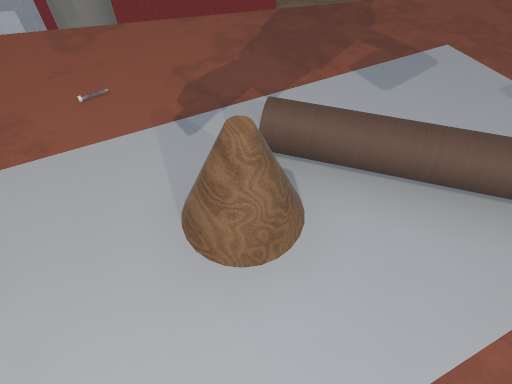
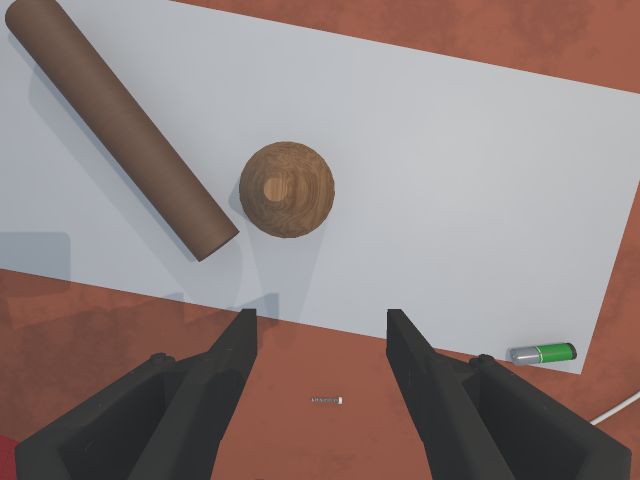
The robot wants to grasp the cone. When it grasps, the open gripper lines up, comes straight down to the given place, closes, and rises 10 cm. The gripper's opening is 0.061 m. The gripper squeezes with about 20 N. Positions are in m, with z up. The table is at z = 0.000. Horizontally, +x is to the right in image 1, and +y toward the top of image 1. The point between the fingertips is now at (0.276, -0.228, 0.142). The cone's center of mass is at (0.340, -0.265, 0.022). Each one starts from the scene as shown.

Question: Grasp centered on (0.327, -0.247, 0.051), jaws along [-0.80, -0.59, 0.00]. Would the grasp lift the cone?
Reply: No

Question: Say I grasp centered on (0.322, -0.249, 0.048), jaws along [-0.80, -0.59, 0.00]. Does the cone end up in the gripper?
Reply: No.
